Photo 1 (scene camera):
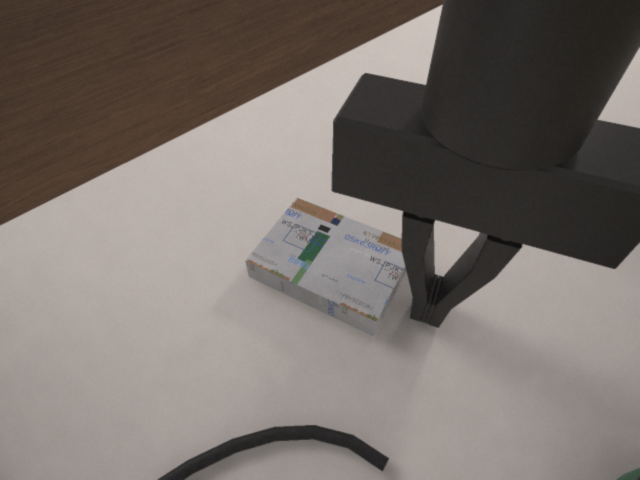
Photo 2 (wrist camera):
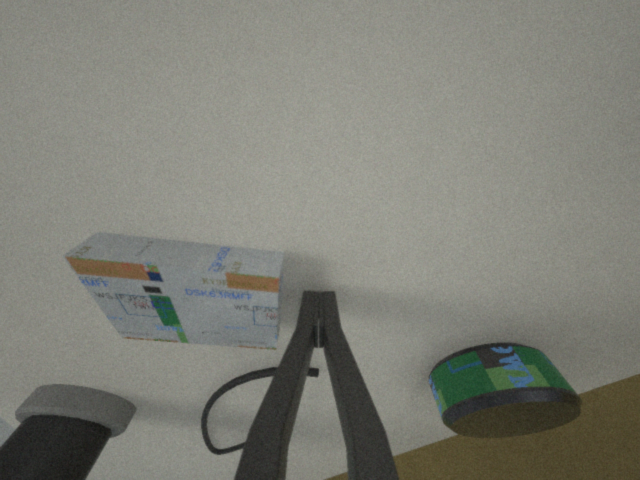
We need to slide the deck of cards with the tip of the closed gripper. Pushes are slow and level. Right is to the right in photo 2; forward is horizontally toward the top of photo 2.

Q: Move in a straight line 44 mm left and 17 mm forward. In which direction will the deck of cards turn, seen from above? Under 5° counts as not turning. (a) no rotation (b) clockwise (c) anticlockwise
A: c
